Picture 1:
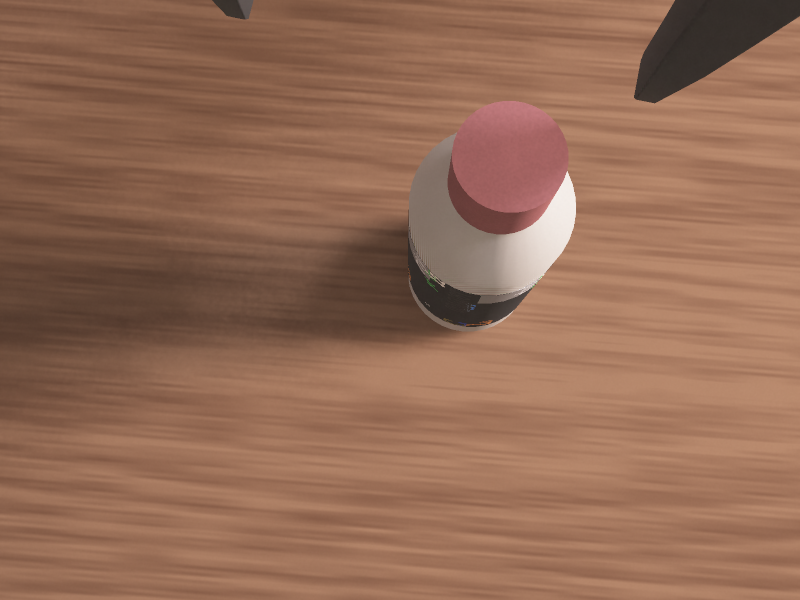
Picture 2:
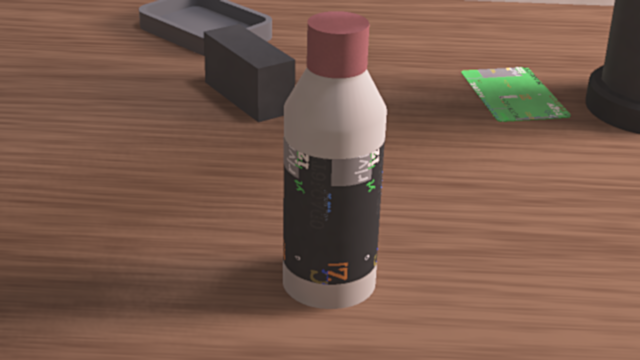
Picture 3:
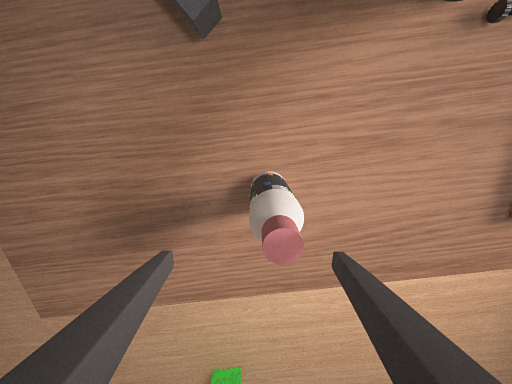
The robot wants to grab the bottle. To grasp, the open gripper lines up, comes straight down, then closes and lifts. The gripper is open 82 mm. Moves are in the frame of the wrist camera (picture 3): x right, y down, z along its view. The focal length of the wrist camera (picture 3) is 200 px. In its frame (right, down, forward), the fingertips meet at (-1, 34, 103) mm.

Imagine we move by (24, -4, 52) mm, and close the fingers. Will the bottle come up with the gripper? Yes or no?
Yes

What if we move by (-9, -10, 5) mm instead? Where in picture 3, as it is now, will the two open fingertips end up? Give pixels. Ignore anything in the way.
(160, 235) and (312, 236)

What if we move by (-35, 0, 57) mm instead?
(158, 234) and (261, 235)

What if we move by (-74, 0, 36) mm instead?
(87, 240) and (206, 241)

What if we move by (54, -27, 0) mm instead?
(278, 204) and (436, 205)

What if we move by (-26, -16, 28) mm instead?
(151, 218) and (276, 220)

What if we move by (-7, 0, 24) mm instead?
(178, 245) and (307, 246)

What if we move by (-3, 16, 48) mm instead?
(195, 257) and (304, 258)

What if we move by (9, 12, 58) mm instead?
(213, 248) and (315, 248)
